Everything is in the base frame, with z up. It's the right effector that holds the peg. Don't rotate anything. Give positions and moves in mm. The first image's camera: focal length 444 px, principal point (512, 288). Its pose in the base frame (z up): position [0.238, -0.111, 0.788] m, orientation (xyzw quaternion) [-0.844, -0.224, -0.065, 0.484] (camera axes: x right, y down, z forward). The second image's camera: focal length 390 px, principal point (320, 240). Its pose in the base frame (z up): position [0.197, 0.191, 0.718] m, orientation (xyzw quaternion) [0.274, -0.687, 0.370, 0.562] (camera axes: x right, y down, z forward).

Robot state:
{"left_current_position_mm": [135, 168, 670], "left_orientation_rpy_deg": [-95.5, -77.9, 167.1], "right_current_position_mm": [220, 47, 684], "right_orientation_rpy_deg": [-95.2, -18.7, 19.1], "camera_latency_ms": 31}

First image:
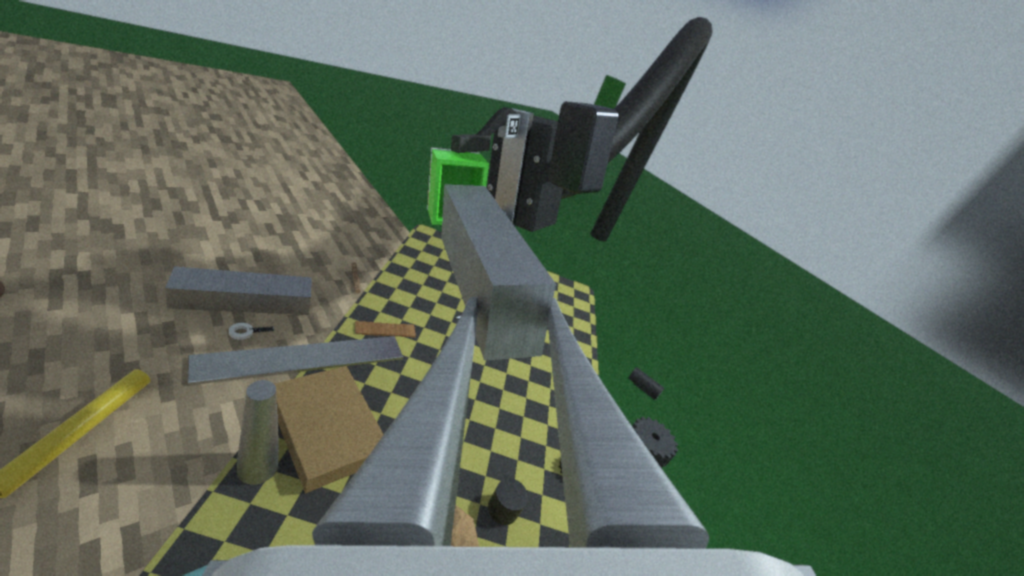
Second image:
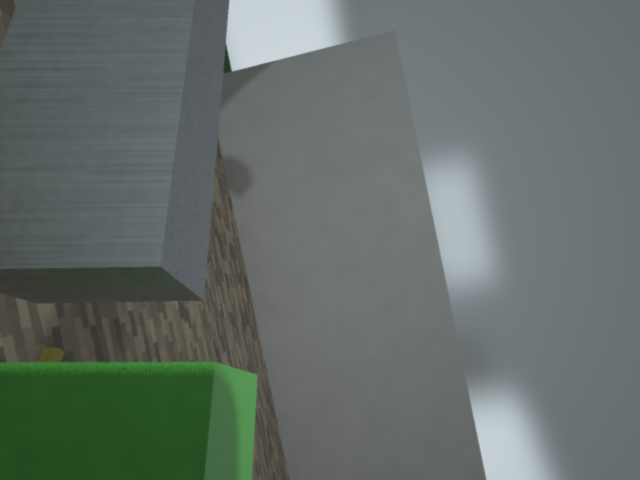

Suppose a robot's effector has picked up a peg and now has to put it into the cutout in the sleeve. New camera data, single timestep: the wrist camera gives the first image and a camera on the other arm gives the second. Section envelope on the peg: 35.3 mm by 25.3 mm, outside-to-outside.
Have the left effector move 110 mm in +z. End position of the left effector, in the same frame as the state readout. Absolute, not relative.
[135, 168, 780]
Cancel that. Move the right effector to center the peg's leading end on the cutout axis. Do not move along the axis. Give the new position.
[218, 47, 691]
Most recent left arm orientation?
[-95.5, -77.9, 167.1]
